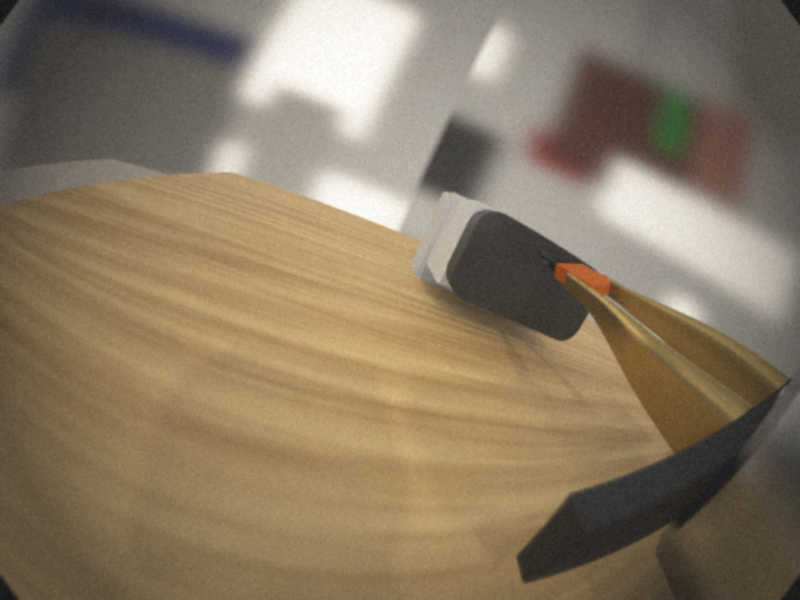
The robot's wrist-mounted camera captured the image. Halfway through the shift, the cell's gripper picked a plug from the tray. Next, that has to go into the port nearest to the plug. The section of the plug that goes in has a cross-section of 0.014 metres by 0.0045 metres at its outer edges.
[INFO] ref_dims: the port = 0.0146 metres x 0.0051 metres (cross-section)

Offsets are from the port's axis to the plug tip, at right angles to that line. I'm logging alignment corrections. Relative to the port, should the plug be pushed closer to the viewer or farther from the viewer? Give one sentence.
It should be pushed closer to the viewer.
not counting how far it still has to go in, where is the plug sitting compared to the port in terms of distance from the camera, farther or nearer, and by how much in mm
farther, 2.5 mm
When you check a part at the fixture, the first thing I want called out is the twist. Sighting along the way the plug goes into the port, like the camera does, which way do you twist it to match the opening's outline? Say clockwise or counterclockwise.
clockwise
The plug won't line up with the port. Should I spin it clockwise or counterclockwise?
Spin it 24° clockwise.
